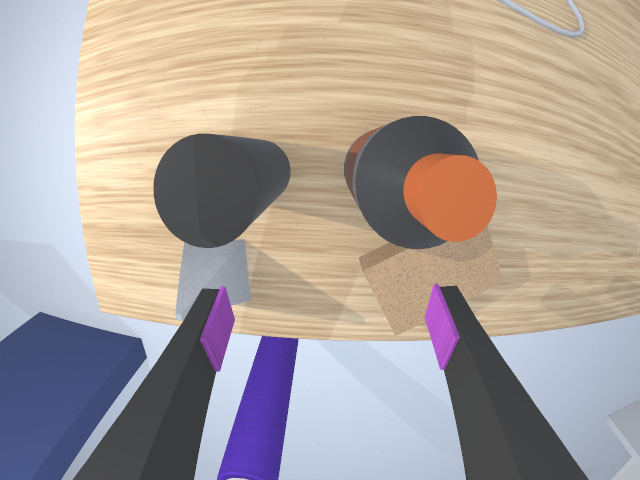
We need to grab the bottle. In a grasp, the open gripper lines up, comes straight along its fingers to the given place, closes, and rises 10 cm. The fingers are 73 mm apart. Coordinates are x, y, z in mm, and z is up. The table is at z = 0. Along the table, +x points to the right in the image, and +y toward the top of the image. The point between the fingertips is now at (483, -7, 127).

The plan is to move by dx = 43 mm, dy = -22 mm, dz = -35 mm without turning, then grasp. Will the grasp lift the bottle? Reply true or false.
false

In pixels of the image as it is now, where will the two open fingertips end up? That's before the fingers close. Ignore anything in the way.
(341, 310) and (476, 303)

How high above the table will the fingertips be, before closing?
92 mm

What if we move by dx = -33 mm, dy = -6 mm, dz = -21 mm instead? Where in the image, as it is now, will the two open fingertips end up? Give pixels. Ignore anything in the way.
(180, 289) and (337, 292)

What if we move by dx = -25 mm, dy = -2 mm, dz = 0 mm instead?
(173, 303) and (361, 307)

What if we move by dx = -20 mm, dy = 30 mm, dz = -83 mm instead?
(236, 191) and (357, 188)

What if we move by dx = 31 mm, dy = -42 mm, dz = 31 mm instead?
(312, 447) and (501, 425)

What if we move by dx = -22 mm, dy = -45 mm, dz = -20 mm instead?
(214, 357) and (358, 361)

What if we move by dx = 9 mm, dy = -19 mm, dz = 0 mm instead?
(259, 346) and (441, 342)

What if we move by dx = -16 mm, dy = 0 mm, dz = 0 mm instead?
(191, 300) and (385, 302)

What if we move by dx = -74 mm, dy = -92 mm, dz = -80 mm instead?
(187, 350) and (276, 357)
